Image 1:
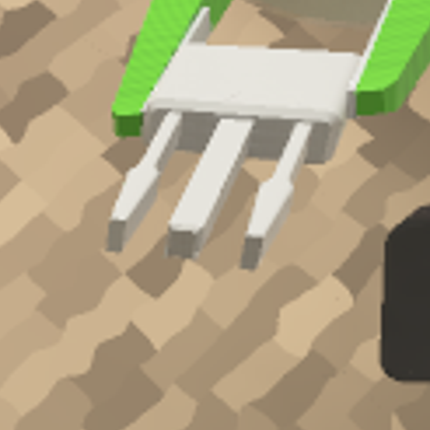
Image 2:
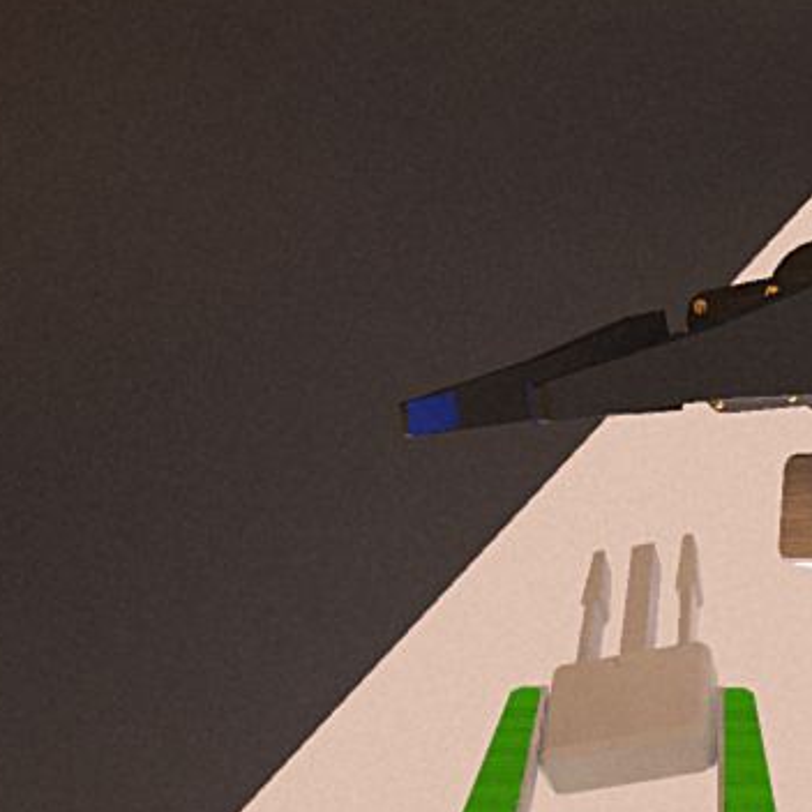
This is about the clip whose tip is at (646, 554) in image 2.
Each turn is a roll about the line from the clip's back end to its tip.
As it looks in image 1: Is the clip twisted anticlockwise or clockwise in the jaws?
Clockwise

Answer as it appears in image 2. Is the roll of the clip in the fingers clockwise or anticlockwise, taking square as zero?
Anticlockwise
